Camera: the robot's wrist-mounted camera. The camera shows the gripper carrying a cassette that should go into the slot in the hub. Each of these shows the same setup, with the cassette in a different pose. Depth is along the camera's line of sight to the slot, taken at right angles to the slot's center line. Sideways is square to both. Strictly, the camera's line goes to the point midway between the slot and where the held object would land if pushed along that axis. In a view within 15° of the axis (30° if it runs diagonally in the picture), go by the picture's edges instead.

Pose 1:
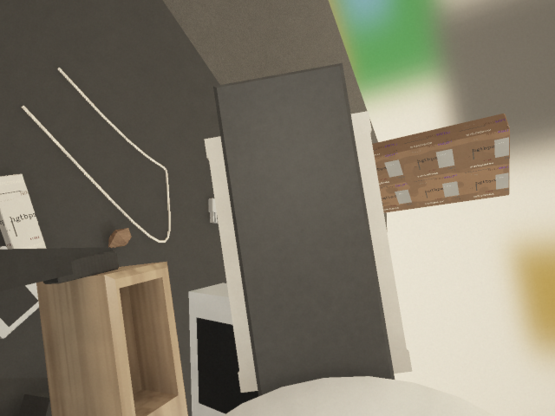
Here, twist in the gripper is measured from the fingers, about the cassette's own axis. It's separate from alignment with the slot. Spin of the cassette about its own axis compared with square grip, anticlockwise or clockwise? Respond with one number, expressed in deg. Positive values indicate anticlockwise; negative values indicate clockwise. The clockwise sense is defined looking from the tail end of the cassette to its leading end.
-2.7
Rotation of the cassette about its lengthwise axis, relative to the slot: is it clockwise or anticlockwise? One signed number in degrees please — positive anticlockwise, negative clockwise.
-2.4
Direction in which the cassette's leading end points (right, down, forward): [-0.81, 0.04, 0.58]

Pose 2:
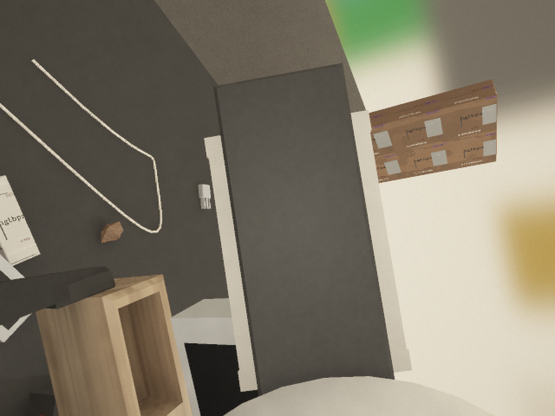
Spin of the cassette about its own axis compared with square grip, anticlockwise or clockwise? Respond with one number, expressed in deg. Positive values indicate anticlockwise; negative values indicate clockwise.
6.5
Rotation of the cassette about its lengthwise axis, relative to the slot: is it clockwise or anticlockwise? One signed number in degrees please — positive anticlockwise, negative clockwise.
1.3
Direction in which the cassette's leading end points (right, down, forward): [-0.86, 0.16, 0.49]

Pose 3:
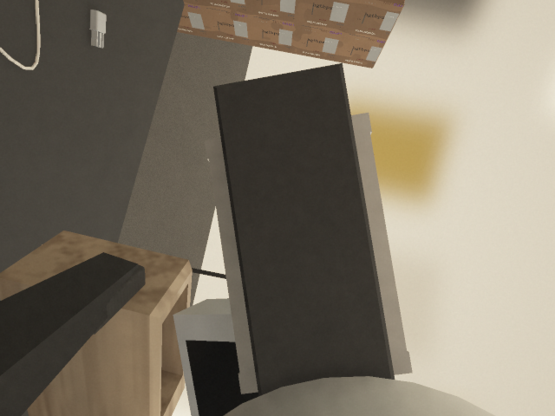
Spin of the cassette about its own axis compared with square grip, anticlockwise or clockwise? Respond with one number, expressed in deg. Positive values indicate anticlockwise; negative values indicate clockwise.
3.0
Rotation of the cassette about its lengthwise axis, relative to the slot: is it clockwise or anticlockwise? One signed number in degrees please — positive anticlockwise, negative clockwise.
-19.6
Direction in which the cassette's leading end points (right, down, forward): [-0.86, 0.16, 0.49]

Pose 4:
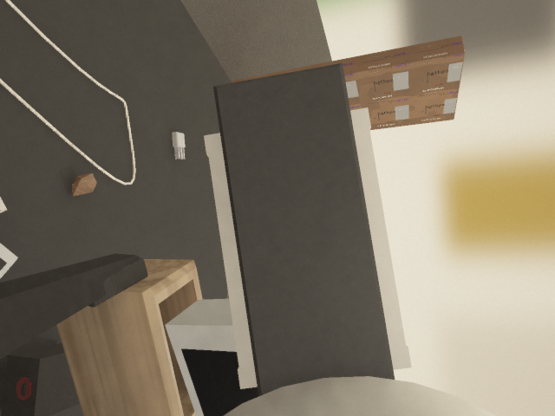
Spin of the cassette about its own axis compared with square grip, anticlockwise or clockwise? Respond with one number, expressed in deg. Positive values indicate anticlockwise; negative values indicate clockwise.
13.4
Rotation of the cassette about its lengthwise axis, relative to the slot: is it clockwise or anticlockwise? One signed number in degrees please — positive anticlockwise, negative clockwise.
0.5
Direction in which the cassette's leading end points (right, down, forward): [-0.86, 0.16, 0.49]

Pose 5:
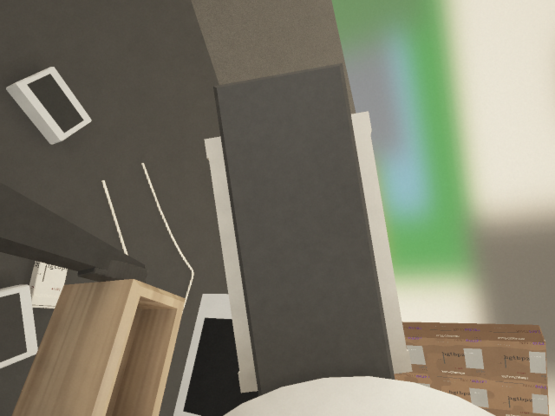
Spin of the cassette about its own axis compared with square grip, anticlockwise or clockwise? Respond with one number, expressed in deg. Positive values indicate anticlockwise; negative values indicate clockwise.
-29.2
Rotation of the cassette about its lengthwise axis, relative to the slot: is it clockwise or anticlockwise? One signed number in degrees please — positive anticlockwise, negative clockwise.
0.1
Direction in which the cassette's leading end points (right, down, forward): [-0.85, 0.12, 0.51]

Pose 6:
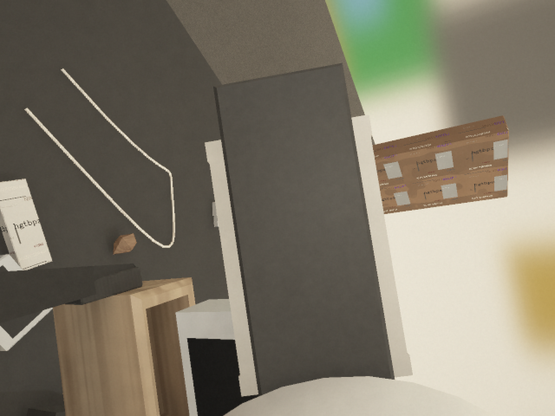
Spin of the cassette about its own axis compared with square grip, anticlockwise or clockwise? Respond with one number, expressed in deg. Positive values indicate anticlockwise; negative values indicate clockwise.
0.0
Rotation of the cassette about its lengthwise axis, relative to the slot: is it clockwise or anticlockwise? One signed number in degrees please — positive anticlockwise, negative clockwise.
0.0
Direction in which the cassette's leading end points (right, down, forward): [-0.86, 0.16, 0.49]

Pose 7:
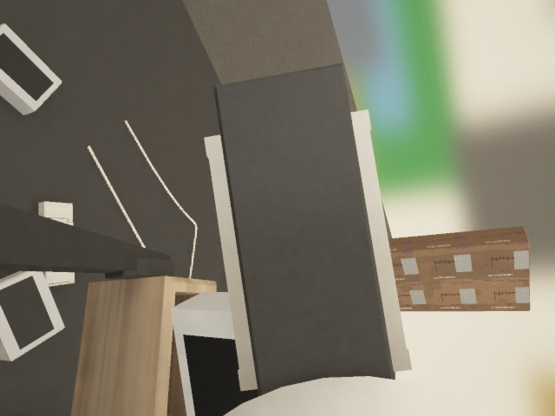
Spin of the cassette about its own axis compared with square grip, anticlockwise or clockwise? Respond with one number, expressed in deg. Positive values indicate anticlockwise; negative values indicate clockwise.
4.9
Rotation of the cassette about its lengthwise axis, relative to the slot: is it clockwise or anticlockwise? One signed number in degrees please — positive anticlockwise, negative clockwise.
20.7
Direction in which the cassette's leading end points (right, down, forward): [-0.89, 0.09, 0.46]

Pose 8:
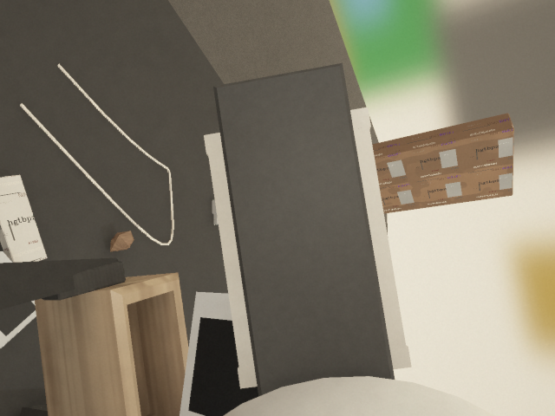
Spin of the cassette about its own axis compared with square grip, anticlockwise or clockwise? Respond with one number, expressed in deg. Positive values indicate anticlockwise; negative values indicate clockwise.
-18.1
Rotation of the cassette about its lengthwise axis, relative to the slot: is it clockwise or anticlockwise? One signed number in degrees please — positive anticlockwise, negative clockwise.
-18.0
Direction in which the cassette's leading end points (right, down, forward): [-0.84, 0.09, 0.53]
